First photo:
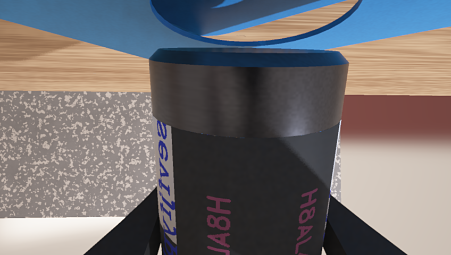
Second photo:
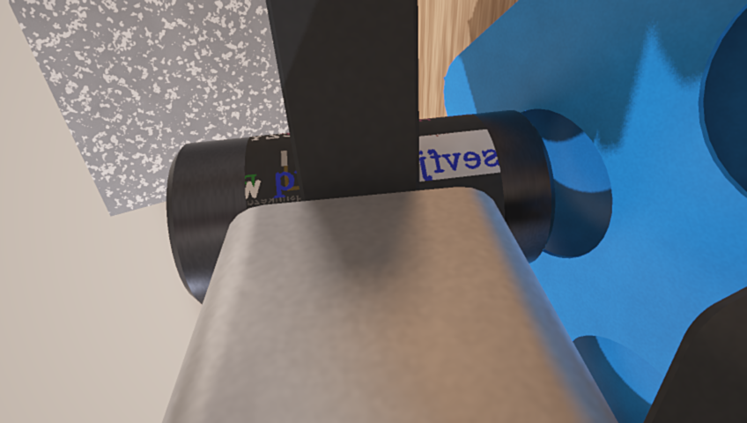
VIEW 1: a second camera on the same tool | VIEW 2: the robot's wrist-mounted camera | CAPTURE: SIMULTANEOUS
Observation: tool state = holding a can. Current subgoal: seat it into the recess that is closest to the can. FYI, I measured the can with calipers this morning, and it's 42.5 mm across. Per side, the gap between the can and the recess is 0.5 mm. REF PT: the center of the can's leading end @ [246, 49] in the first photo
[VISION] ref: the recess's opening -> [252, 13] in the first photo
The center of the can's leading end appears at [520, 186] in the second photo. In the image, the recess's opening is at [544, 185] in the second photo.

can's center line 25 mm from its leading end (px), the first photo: [242, 153]
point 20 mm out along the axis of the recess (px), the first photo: [252, 104]
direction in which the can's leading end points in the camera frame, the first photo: [0.01, -0.96, -0.29]
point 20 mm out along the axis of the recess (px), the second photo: [487, 206]
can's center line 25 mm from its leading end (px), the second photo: [432, 197]
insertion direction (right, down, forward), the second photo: [0.89, -0.29, 0.35]
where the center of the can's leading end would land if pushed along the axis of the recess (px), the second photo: [540, 179]
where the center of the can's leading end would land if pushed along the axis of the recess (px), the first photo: [246, 16]
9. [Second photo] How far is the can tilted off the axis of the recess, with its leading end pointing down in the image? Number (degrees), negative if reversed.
12.7
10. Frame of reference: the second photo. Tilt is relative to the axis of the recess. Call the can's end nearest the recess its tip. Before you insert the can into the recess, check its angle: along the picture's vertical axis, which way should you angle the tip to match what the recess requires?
Up
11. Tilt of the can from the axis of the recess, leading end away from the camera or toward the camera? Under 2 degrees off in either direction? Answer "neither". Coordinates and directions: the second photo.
toward
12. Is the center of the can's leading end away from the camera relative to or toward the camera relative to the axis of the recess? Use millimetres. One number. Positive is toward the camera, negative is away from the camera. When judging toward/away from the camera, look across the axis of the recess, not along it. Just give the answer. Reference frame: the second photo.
-0.4
